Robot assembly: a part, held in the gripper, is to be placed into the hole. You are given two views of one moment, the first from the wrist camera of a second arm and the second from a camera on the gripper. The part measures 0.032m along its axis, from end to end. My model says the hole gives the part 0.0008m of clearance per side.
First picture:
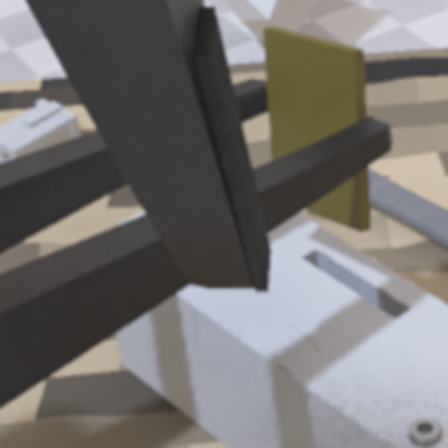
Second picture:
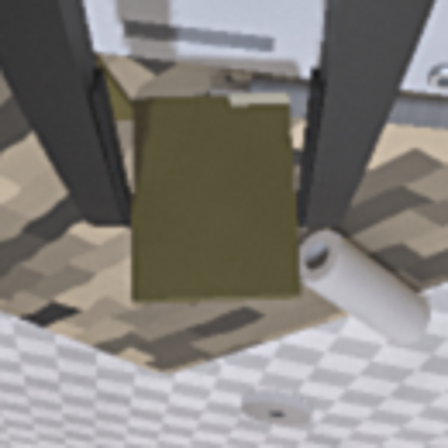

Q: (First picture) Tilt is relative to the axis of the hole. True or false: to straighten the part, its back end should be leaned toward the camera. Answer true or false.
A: true
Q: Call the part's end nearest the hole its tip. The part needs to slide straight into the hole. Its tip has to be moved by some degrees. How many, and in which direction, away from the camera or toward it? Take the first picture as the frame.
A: 15 degrees, away from the camera.
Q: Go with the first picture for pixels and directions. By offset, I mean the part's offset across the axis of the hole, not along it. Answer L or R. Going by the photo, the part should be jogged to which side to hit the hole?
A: R
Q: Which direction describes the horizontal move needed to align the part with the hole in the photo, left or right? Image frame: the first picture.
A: Right
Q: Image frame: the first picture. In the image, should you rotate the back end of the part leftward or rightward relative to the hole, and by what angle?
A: Leftward, 2°
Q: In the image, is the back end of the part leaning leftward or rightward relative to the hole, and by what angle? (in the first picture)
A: Rightward, 2°
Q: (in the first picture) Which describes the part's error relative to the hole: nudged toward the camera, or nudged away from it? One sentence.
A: It's nudged away from the camera.
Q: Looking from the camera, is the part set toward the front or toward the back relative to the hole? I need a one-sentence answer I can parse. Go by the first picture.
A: It is set toward the back.
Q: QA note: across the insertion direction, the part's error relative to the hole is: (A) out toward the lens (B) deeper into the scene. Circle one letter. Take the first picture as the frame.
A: B
